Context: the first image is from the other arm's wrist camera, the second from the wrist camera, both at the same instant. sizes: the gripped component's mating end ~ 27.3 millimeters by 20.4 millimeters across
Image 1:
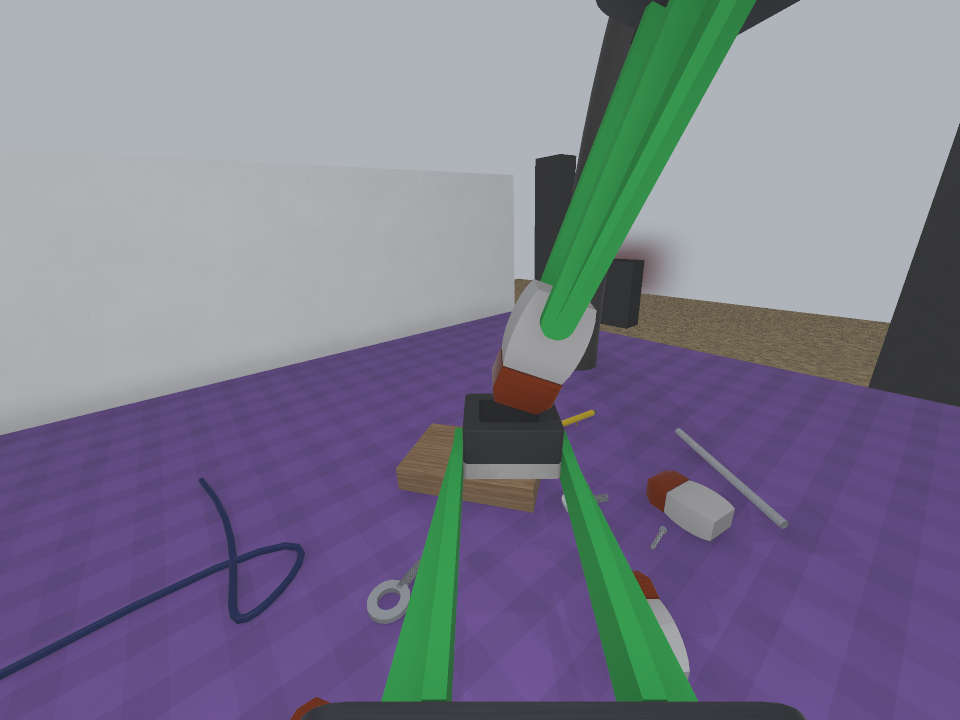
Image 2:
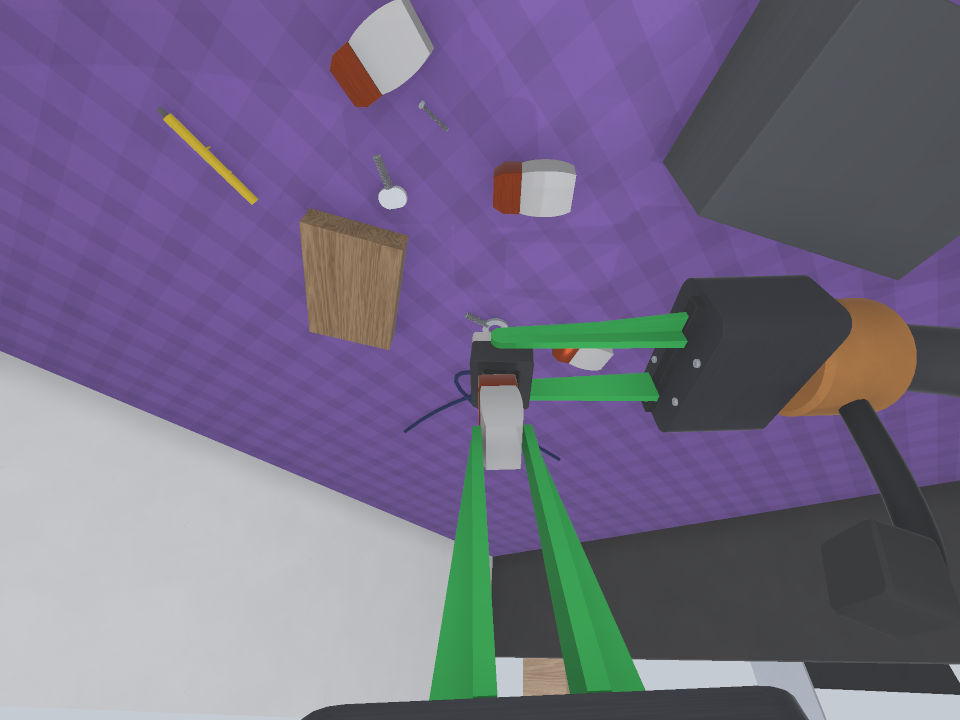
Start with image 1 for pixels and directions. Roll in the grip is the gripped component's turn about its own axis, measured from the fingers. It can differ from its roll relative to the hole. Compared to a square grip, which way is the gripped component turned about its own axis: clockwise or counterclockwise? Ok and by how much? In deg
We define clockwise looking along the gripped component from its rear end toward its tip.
0 degrees
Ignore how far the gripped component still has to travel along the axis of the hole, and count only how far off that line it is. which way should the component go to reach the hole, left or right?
left
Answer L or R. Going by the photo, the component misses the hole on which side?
R
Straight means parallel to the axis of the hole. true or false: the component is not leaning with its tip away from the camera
false
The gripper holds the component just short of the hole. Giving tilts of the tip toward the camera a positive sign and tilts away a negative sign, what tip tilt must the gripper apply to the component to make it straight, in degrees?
+4°
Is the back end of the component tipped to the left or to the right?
right
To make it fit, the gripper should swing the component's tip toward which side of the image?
Right
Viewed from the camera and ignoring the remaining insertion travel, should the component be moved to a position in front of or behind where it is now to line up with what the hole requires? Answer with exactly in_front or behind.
in_front
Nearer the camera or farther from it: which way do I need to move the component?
Nearer the camera.
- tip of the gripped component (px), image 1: (514, 399)
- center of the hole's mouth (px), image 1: (510, 410)
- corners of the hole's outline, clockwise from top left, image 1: (478, 399), (538, 399), (546, 422), (478, 422)
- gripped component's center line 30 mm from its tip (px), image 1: (541, 342)
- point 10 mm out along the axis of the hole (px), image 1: (511, 390)
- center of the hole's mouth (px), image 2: (500, 386)
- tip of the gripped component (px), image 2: (495, 389)
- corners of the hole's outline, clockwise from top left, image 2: (481, 369), (521, 370), (518, 402), (482, 401)
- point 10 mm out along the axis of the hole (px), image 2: (500, 400)
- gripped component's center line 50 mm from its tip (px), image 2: (503, 445)
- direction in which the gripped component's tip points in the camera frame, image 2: [-0.03, -0.44, 0.90]
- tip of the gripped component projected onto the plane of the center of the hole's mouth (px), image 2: (496, 384)
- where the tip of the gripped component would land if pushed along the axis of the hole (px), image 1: (514, 407)
